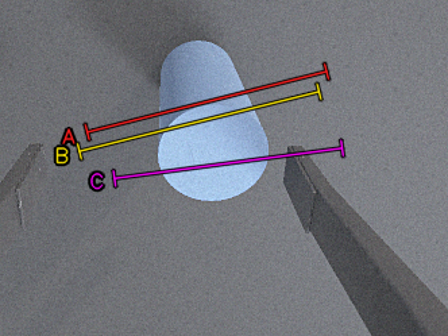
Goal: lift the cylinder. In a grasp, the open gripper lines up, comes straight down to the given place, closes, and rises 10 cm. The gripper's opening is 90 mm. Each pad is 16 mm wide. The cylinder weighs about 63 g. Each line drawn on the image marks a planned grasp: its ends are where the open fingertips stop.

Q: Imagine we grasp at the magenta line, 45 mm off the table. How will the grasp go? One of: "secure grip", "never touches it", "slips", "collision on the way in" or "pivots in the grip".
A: slips
